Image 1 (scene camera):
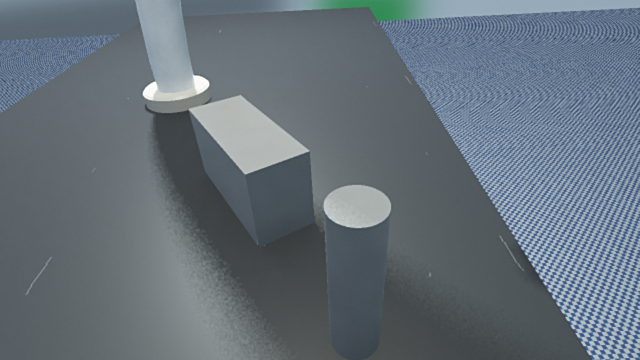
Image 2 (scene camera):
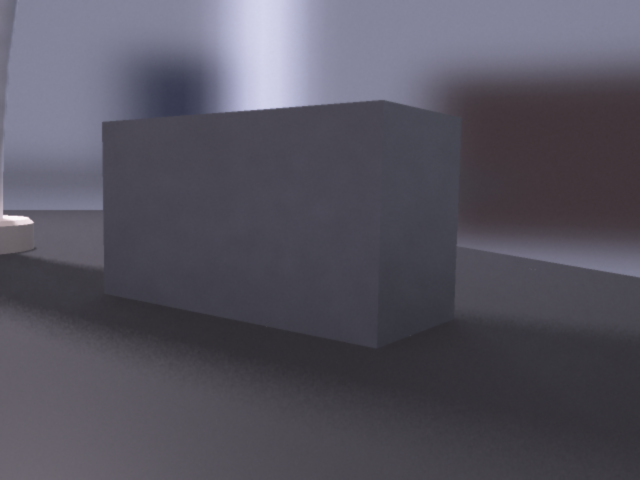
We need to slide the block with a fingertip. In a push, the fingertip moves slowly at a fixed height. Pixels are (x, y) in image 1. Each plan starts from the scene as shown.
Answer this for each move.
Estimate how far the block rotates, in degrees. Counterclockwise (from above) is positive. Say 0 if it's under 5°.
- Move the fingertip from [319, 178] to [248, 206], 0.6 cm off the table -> -37
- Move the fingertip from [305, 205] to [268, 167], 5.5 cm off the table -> 0
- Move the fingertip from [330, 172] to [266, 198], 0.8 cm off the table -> -25
